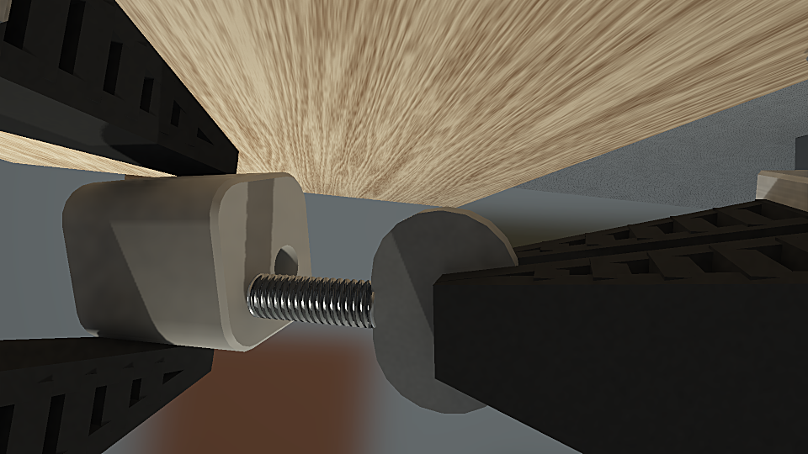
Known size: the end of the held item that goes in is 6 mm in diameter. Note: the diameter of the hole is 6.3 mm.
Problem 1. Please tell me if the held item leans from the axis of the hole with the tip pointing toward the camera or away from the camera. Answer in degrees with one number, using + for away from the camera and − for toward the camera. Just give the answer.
-1.8
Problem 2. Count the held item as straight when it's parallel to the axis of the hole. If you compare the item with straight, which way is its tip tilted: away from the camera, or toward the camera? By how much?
Toward the camera, 1.8 degrees
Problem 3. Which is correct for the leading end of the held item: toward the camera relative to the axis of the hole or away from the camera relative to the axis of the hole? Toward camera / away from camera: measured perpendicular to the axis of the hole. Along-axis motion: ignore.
Toward
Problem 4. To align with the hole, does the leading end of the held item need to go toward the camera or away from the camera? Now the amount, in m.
Away, 0.0067 m
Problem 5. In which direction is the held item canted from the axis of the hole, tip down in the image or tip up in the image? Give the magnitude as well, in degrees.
Up, 1.4°
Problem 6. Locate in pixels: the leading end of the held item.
(258, 295)
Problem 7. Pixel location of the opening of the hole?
(286, 266)
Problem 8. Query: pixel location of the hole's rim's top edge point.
(288, 245)
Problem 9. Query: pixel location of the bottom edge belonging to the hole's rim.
(285, 288)
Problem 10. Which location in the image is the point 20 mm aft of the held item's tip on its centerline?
(403, 306)
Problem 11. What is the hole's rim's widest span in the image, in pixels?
43 px
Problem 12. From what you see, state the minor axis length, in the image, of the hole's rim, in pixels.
23 px
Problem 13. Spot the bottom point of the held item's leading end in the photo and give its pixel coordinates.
(256, 317)
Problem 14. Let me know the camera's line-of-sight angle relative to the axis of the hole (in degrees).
58.0°
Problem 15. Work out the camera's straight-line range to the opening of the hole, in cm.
7.3 cm
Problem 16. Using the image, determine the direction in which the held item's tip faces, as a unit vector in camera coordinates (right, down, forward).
[-0.96, -0.03, 0.29]
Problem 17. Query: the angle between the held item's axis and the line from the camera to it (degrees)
57.0°
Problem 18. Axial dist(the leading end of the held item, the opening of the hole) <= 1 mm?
Yes
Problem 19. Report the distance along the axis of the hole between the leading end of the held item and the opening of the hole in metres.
0.0003 m
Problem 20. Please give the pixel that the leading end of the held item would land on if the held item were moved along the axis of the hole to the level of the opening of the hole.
(257, 295)
